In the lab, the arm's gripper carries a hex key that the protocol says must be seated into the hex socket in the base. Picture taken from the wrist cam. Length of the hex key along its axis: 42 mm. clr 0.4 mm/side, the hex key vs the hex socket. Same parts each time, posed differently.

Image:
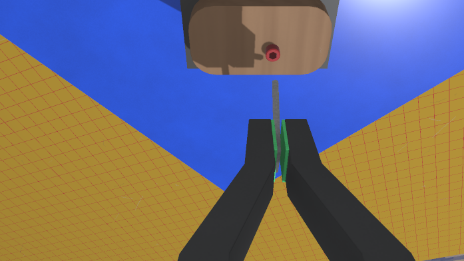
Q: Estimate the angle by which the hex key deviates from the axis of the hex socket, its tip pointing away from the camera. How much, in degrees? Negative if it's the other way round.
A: -11
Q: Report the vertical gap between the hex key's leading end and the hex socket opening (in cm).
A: 1.1

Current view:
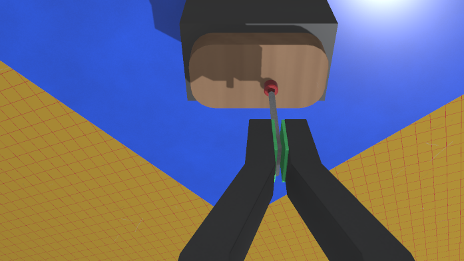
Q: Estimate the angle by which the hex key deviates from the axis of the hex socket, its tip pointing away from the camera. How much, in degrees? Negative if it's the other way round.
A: 0
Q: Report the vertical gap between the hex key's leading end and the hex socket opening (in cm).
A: 0.2

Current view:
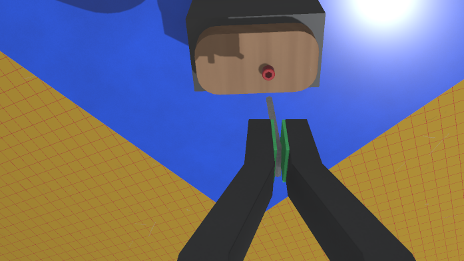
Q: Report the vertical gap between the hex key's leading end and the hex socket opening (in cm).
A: 2.7

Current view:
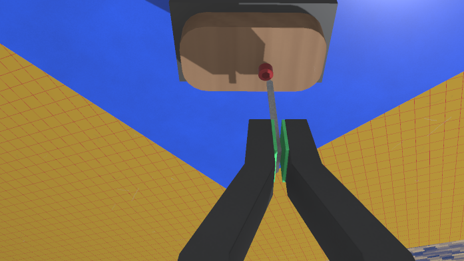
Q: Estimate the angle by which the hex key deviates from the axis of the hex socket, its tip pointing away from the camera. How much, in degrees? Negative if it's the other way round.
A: -6
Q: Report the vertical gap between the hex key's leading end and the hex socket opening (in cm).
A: 0.2

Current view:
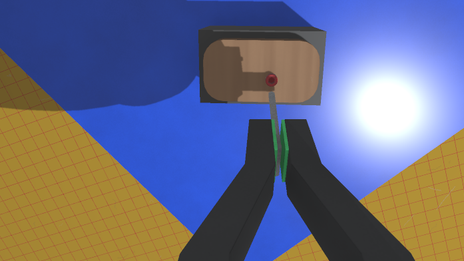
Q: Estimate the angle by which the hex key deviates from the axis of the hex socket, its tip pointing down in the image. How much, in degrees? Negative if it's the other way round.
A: -21
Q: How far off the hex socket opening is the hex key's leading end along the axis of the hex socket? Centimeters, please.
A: Can't tell exactly from nearly end-on: probably 3.2 to 5.5 cm. A side view would help.

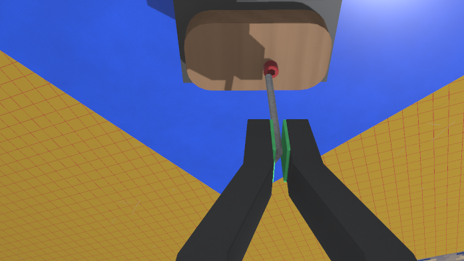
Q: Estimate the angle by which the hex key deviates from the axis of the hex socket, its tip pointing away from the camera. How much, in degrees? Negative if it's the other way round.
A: -17
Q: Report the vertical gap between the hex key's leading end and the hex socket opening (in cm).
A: 0.2

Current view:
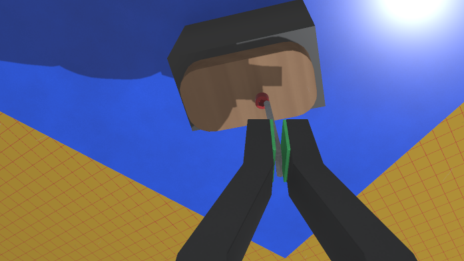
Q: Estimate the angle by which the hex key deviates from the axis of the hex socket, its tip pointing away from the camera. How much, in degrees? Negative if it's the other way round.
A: +1
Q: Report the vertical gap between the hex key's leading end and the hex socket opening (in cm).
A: 0.1
